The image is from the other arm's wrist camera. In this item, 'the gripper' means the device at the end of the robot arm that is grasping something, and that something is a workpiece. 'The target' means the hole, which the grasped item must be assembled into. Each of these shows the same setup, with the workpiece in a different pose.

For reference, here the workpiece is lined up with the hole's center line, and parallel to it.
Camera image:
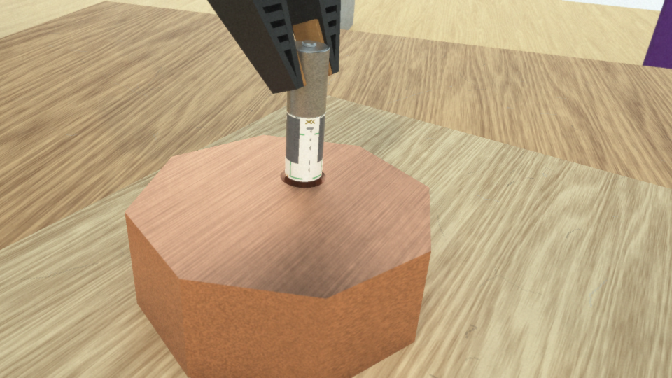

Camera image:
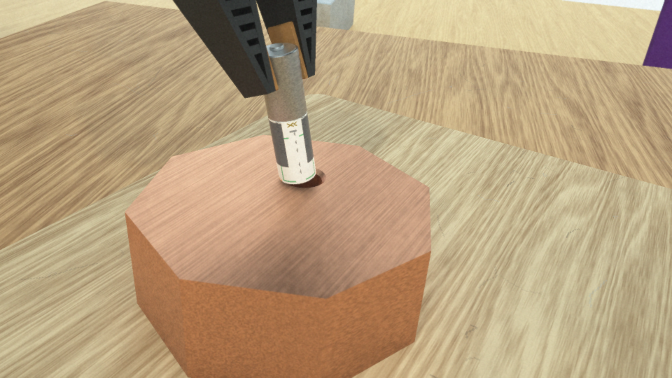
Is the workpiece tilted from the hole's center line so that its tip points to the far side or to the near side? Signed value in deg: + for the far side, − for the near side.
3
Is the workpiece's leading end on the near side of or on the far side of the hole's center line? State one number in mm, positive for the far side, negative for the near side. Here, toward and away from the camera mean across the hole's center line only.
-1.4
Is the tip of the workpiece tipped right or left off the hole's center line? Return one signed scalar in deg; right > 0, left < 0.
10
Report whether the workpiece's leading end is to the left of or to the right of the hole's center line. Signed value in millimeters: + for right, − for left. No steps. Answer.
-2.2
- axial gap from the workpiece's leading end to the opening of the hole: 1.3 mm

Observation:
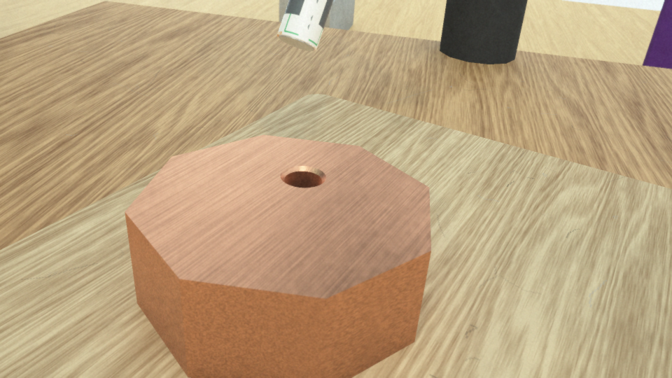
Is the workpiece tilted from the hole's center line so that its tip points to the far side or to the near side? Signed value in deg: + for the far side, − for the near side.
-28
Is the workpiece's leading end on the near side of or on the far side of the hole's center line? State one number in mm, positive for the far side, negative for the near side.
0.5
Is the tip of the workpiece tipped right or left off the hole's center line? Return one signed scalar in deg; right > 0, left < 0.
-17
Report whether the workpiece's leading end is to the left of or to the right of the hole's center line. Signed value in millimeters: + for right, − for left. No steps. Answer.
-4.4
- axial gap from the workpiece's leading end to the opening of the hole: 51.6 mm

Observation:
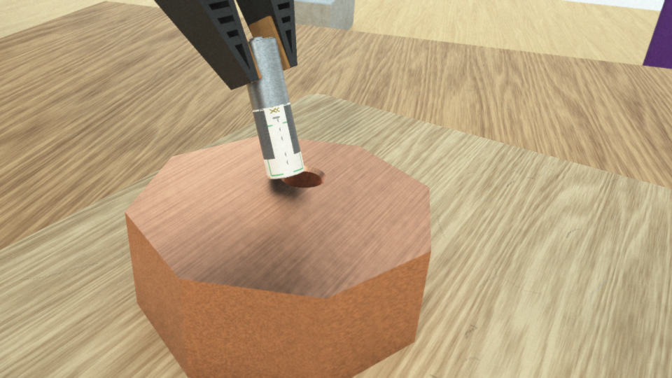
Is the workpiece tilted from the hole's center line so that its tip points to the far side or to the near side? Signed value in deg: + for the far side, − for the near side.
-19
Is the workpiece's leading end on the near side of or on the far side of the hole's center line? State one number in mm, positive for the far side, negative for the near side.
-3.9
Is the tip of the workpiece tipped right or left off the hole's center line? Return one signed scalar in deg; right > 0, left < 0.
14
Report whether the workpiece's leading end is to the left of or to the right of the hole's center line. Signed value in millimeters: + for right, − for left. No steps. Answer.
-6.5
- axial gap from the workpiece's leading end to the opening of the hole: 2.7 mm

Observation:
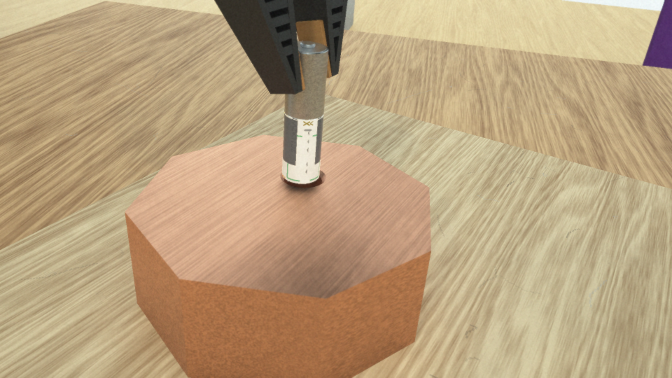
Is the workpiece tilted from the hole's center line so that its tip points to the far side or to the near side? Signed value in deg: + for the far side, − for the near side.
0
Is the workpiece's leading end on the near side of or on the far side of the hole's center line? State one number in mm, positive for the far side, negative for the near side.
-2.3
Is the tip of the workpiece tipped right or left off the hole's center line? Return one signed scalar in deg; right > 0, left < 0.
-1
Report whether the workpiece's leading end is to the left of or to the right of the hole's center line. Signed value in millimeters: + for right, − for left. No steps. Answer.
-1.0
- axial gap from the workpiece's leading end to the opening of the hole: 1.7 mm

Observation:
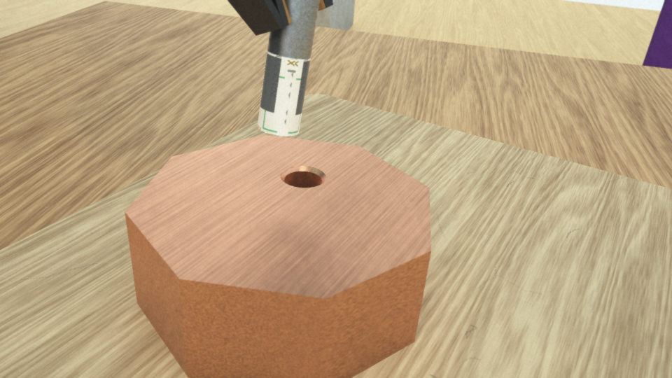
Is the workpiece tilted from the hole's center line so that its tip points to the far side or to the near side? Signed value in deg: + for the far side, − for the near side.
-7
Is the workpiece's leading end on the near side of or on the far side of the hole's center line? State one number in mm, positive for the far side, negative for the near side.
-14.1
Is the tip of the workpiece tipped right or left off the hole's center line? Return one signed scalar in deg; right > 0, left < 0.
-7
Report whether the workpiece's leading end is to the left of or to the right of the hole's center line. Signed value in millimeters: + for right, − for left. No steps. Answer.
-9.7
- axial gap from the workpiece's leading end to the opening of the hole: 25.4 mm

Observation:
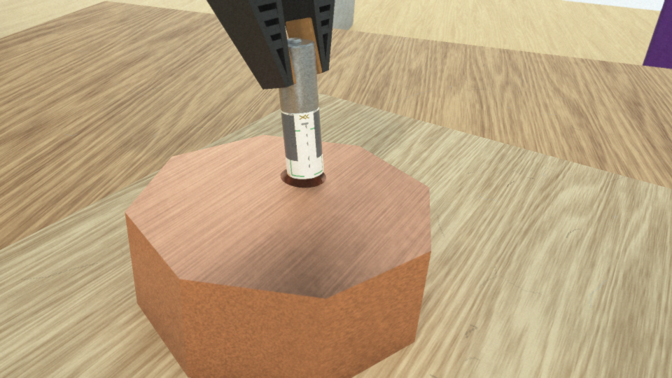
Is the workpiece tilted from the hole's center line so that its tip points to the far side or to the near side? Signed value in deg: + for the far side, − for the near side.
-4
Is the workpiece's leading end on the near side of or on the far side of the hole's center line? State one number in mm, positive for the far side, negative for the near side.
1.6
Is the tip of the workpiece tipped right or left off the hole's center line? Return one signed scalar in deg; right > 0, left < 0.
7
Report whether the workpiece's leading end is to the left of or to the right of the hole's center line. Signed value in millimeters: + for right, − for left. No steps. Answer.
0.7
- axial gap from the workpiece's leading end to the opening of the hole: 1.1 mm

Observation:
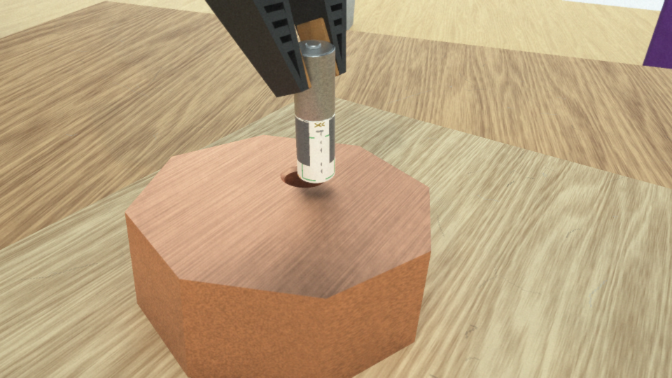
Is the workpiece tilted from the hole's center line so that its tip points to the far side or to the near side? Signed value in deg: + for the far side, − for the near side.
6
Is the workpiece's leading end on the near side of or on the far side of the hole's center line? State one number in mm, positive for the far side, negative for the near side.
-4.1
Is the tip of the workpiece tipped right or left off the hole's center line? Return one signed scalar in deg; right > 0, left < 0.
4
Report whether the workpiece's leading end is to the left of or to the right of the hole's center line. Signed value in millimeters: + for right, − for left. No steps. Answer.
4.9
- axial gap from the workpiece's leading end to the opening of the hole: 4.0 mm
